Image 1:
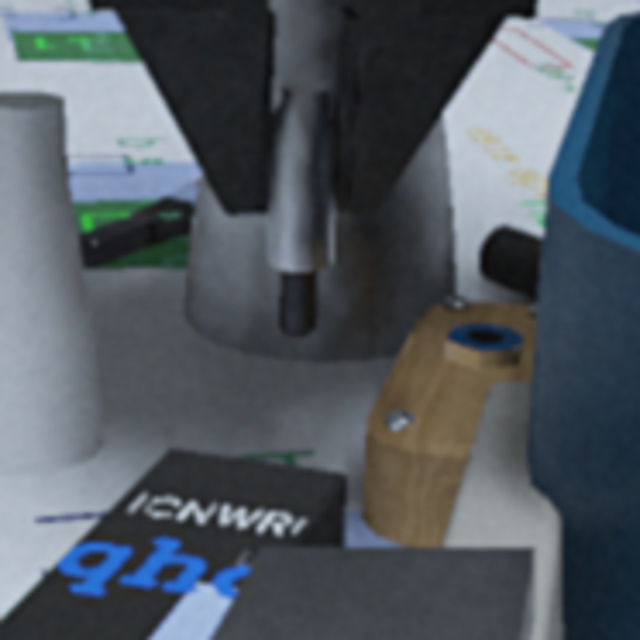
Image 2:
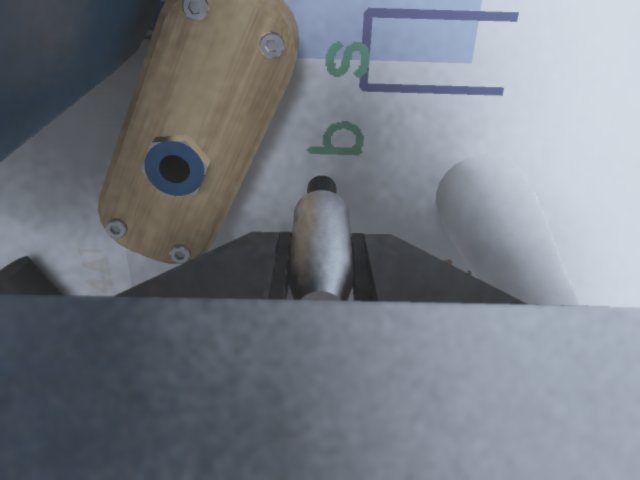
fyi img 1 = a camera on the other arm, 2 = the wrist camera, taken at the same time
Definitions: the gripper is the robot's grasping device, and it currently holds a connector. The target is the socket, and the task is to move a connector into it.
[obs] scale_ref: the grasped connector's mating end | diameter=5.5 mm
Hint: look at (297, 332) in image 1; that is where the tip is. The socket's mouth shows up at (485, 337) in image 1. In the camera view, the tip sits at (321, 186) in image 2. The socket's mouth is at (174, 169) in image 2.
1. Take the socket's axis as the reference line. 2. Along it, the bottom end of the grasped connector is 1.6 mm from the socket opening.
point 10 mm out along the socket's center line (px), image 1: (489, 274)
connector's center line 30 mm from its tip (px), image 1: (303, 133)
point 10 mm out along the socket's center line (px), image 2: (161, 192)
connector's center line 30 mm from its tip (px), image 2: (320, 280)
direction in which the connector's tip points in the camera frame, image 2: [0.01, -0.51, 0.86]
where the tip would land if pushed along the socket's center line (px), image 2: (321, 182)
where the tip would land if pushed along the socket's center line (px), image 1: (297, 342)
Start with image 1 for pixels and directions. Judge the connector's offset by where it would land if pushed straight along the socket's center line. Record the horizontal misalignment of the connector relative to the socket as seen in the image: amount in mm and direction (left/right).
27.7 mm left
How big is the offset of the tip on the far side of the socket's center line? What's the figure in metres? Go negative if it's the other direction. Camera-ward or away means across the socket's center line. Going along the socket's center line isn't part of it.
-0.0052
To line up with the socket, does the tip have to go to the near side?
no
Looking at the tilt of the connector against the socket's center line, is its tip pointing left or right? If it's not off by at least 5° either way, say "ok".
ok
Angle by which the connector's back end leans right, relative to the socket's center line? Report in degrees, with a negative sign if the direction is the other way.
-0.3
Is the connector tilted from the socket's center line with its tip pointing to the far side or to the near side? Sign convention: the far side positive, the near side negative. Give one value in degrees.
-0.3
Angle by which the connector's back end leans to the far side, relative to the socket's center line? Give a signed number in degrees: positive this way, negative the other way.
0.3
